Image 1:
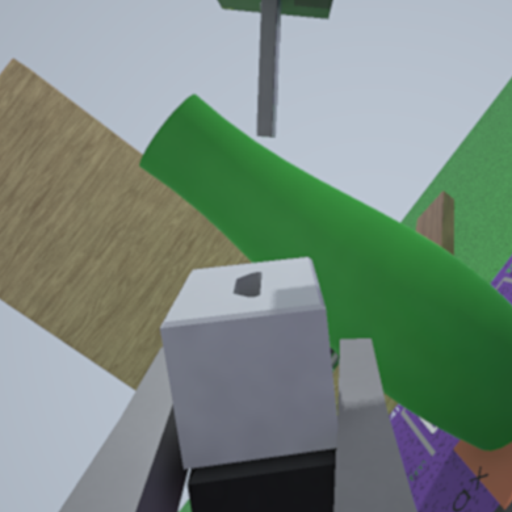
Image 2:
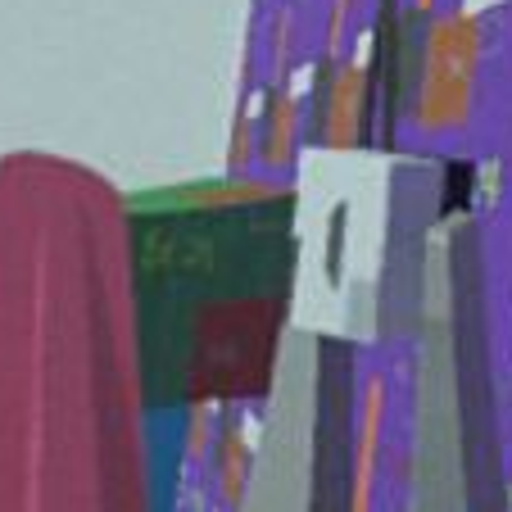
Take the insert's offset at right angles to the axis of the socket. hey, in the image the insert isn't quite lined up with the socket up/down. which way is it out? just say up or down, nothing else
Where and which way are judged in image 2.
down
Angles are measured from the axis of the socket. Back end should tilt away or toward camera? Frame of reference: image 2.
away
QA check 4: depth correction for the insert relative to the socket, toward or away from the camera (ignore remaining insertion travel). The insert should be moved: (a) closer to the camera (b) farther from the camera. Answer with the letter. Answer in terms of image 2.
b
